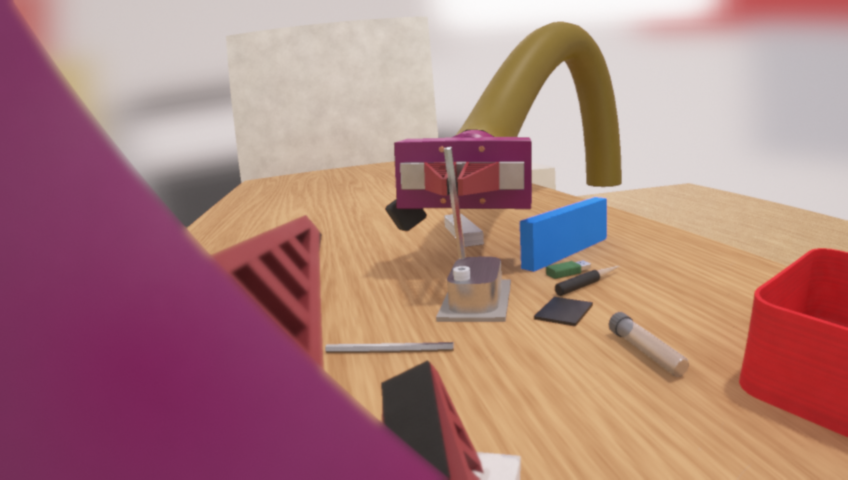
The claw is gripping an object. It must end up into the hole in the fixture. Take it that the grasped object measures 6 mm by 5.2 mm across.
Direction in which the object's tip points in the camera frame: [0.14, 0.96, 0.24]
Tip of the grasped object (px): (462, 258)
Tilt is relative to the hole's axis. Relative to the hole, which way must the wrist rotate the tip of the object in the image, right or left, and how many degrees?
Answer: Left, 3 degrees
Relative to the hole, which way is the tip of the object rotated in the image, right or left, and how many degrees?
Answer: Right, 3 degrees
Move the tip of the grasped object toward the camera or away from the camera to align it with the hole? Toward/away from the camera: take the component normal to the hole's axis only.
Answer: Toward
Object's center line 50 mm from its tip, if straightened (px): (457, 192)
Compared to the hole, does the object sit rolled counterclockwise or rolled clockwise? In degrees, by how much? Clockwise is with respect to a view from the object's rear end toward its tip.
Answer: Unclear from this view: probably between 48 deg clockwise and 11 deg counterclockwise. A closer look or another angle would help.
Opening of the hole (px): (461, 269)
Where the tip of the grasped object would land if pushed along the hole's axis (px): (462, 260)
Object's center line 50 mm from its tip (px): (453, 193)
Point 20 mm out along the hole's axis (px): (459, 242)
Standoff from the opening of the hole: 1.9 mm
